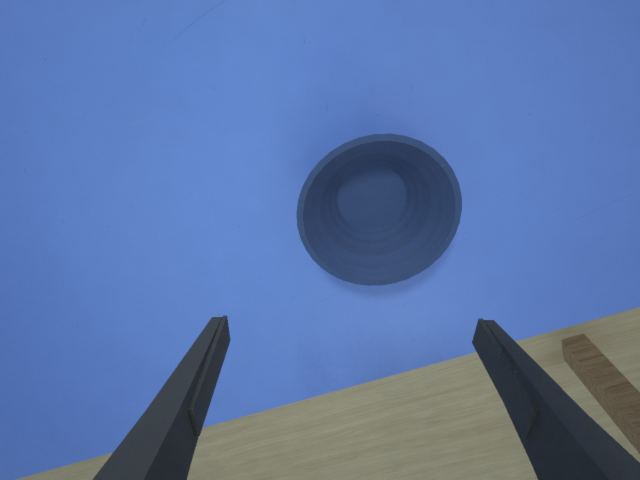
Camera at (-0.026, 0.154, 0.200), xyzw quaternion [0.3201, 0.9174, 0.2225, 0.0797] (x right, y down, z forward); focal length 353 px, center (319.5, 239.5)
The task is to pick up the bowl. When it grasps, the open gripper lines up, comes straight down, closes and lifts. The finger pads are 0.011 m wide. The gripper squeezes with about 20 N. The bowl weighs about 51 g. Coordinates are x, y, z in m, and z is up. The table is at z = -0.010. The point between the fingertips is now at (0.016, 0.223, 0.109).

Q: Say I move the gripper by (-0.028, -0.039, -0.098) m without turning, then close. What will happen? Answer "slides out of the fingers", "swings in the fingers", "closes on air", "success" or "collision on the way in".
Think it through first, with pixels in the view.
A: Open fingertips: (257, 128) and (415, 130)
Their height above the table: 0.021 m
Way in: a finger hits the bowl at (420, 145).
Answer: collision on the way in

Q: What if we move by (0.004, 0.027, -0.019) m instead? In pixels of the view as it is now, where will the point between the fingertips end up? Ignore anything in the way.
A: (379, 341)

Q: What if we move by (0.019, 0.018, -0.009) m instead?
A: (337, 364)

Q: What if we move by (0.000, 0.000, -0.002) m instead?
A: (351, 324)

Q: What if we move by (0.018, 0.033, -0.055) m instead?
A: (352, 311)

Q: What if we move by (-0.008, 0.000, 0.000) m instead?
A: (371, 317)

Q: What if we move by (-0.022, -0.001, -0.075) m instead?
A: (374, 205)

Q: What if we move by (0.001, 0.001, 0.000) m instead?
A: (351, 332)

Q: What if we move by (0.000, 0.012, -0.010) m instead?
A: (368, 329)
